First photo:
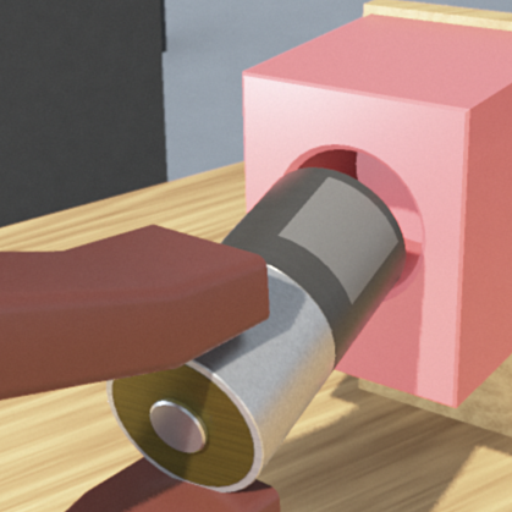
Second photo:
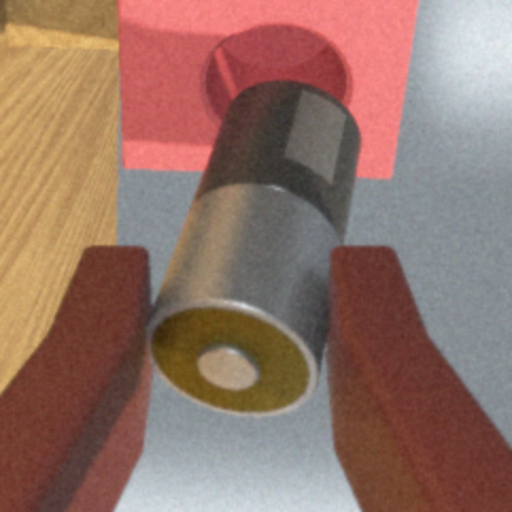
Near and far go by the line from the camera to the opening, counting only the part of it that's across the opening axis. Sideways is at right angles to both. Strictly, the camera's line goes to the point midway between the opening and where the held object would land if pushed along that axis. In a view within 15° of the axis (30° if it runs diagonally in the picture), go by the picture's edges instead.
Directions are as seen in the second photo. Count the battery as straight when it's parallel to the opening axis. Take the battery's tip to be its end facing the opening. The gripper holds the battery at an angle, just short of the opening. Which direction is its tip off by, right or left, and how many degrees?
Right, 12 degrees

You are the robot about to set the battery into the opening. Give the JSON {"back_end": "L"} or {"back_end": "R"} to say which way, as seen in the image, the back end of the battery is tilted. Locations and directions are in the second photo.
{"back_end": "L"}

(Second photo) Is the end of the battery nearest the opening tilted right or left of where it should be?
right

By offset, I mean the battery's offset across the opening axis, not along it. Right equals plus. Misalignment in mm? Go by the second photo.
2.7 mm

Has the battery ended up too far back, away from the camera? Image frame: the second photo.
Yes

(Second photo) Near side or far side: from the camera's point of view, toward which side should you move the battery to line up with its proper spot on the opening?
Near side

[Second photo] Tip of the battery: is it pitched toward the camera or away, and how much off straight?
Toward, 3°

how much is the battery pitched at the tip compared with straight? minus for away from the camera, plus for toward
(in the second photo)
+3°

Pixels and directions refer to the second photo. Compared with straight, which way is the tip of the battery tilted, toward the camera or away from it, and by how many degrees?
Toward the camera, 3°
